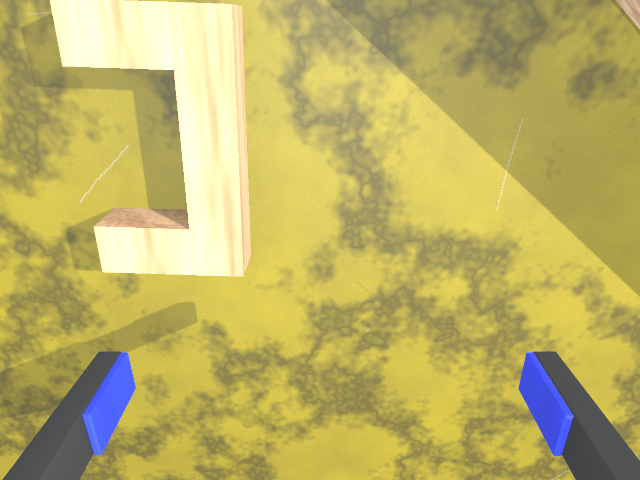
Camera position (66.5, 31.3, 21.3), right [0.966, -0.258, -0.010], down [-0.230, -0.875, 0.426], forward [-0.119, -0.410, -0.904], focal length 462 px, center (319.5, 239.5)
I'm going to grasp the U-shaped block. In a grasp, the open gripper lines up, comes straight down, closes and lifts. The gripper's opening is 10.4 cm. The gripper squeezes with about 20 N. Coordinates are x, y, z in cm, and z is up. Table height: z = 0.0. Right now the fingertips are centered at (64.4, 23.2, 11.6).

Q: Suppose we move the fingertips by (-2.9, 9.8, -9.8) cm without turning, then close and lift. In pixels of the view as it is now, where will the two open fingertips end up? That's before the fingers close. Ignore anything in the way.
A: (49, 13) and (322, 11)

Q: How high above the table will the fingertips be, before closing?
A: 1.7 cm

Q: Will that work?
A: Yes.

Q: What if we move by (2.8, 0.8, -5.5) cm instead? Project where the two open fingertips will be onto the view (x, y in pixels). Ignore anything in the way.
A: (251, 233) and (540, 232)

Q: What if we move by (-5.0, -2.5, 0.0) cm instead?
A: (16, 464) and (358, 465)

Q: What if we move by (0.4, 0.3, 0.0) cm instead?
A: (142, 358) and (537, 359)

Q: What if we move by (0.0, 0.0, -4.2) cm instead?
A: (177, 288) and (475, 287)

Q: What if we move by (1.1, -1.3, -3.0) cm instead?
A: (213, 332) and (525, 332)

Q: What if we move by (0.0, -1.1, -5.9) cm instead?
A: (201, 289) and (465, 288)

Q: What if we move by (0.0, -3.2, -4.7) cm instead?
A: (213, 350) and (481, 350)
